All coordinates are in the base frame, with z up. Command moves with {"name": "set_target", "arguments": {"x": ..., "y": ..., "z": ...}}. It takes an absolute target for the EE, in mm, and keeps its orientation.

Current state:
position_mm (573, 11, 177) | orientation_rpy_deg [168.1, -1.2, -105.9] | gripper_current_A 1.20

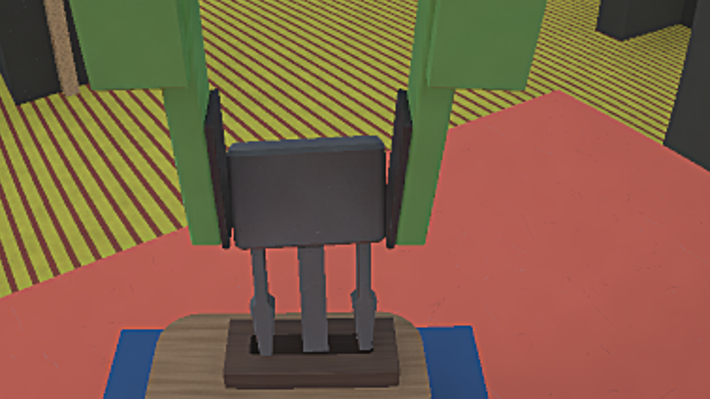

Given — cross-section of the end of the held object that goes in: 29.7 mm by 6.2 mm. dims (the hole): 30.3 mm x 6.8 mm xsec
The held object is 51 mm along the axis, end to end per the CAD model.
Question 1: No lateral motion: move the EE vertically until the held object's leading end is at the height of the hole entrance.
{"name": "set_target", "arguments": {"x": 573, "y": 11, "z": 176}}
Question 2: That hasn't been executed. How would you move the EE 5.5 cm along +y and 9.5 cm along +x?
{"name": "set_target", "arguments": {"x": 668, "y": 66, "z": 177}}
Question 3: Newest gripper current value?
1.20 A
